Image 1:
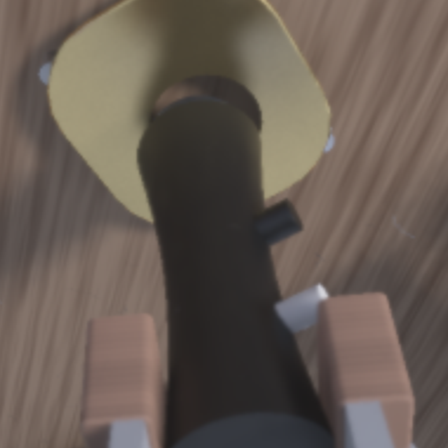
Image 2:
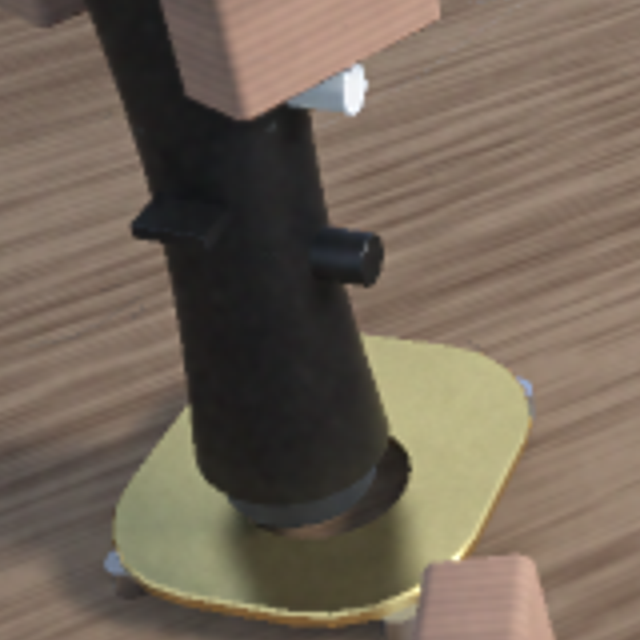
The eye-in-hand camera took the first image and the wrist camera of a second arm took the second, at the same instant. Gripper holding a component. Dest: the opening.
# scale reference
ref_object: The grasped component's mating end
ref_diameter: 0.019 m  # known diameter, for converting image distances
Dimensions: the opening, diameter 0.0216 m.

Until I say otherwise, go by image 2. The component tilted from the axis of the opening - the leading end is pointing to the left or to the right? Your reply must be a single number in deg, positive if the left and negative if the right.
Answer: 2
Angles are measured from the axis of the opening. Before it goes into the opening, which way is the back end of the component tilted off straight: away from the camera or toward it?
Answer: The back end is tilted 3° toward the camera.
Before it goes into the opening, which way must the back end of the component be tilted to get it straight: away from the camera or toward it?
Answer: The back end must be tilted 3° away from the camera.
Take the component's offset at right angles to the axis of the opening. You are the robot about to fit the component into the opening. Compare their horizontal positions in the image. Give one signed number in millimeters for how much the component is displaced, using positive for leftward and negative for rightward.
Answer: +2.7 mm
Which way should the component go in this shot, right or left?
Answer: It should go right.
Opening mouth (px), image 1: [205, 124]
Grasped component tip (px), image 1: [196, 136]
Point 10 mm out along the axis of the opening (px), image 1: [208, 154]
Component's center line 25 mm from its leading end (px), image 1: [208, 214]
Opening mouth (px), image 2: [324, 478]
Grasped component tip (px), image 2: [301, 476]
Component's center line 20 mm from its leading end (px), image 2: [273, 351]
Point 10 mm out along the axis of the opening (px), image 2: [309, 417]
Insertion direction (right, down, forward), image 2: [0.06, 0.74, 0.67]
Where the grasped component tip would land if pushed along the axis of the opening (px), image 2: [302, 480]
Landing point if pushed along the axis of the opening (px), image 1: [195, 134]
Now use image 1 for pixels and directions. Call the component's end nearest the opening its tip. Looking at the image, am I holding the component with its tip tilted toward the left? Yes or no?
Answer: Yes
